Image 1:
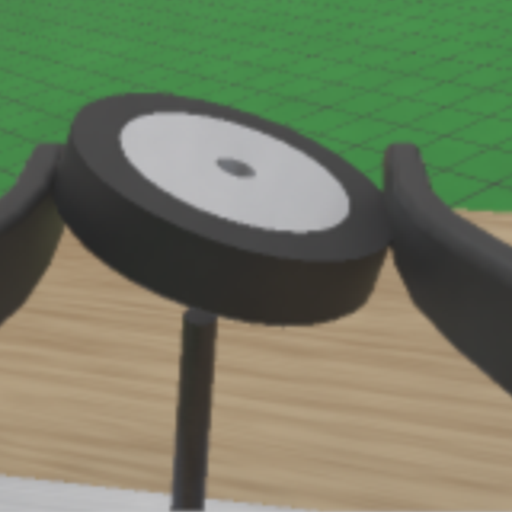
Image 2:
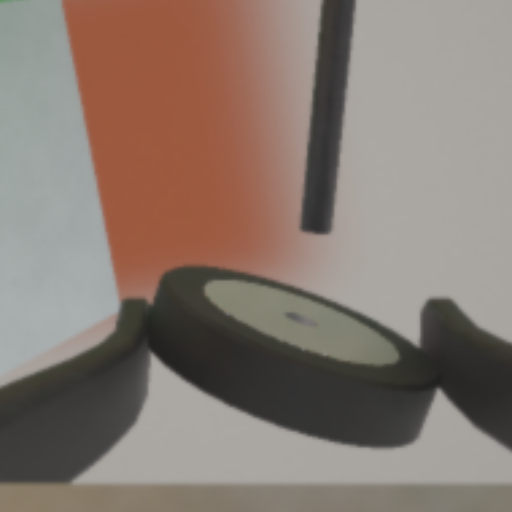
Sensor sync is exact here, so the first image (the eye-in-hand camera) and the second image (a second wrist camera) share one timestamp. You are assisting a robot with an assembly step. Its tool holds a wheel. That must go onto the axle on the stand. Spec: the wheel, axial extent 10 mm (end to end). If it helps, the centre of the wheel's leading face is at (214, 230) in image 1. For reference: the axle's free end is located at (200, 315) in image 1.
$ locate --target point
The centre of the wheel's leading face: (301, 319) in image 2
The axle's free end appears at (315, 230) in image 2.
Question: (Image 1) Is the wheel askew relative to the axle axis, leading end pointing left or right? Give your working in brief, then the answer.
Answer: Leading end at (214, 230)
10 mm back along its center line: (235, 169)
If it were straight, that would be at (218, 165)
The difference has a component of 16.8 px right
At about 6.94 px/mm, that's 16.8 / 6.94 = 2.4 mm
Its tail end leans asin(2.4 / 10) = 14° that way, so its leading end points left
Answer: Left
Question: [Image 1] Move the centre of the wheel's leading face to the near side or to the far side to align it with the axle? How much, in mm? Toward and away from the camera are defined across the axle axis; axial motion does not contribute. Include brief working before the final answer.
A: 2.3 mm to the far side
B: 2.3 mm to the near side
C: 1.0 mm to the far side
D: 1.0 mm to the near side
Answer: Image 1: leading end at (214, 230), axle at (200, 315)
Image 2: leading end at (301, 319), axle at (315, 230)
Let g be the gap along the axis, d the offset away from image 1's camera, and s the offset to the right in image 1
s ≈ 1.2 mm
In image 1 it looks 11.9 mm out along the axis: 0.88 g + 0.48 d = 11.9
In image 2 it looks 15.0 mm out along the axis: 0.98 g - 0.2 d + 0.03 s = 15.0
Solving: g = 14.8 mm, d = -2.3 mm
Answer: A
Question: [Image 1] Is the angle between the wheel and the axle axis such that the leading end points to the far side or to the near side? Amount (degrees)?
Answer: 1° to the far side
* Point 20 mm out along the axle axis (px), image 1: (208, 190)
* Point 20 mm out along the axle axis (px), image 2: (304, 345)
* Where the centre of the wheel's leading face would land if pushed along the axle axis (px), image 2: (309, 233)
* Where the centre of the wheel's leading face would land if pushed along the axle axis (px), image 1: (208, 323)
